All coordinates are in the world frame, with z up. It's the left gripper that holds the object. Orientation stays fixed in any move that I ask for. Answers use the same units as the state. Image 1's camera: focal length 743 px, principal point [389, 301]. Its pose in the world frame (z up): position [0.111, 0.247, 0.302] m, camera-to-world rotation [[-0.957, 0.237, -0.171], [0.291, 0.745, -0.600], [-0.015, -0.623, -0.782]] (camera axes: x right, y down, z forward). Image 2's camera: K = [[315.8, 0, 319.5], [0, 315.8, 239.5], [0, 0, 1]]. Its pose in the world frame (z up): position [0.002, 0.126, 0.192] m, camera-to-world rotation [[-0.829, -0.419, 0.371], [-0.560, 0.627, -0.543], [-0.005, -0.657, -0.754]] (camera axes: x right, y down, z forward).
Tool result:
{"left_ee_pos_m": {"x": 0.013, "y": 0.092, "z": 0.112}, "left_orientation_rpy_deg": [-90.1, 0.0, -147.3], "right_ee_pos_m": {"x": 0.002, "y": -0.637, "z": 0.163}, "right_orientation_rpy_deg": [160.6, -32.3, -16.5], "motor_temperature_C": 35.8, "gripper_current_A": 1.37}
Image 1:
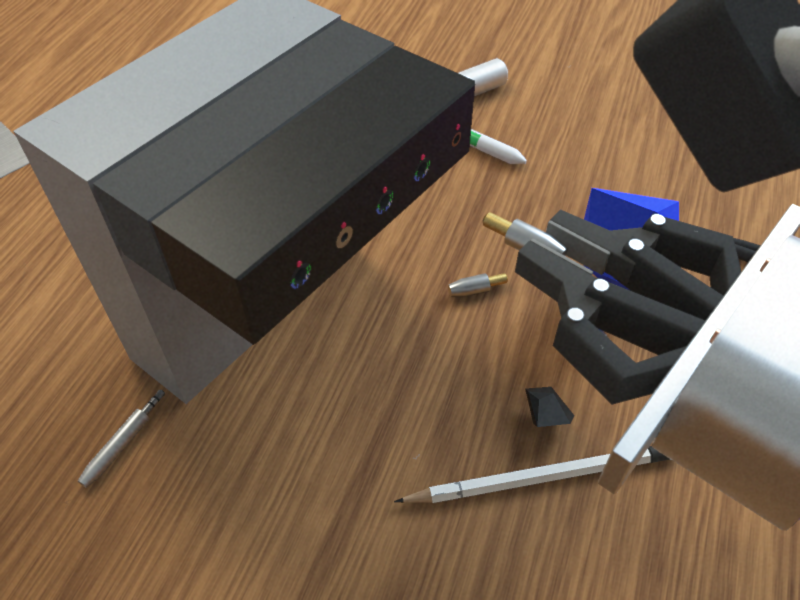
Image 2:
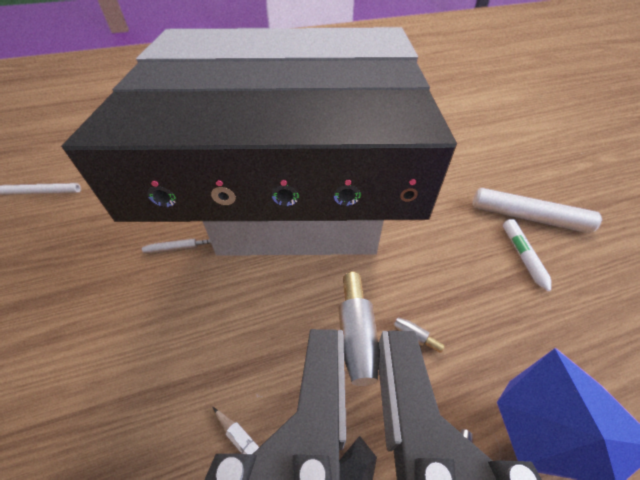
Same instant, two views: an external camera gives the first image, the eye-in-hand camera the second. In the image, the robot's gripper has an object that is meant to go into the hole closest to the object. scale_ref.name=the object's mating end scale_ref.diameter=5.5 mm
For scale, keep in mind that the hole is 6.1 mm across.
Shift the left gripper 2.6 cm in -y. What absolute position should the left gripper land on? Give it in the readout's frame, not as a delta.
{"x": 0.013, "y": 0.066, "z": 0.112}
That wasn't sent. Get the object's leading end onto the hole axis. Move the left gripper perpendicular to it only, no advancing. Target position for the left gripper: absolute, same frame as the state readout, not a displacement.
{"x": 0.013, "y": 0.092, "z": 0.120}
